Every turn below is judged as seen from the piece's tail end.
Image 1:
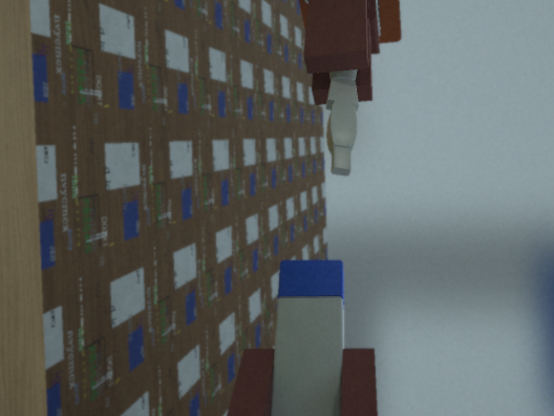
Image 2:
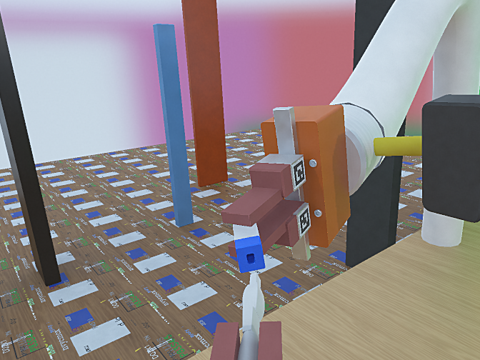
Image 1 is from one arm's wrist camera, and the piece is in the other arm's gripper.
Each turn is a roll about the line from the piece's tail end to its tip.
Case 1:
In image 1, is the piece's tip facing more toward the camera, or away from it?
Toward

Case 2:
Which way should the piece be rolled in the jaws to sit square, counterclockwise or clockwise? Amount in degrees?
Clockwise, 19°
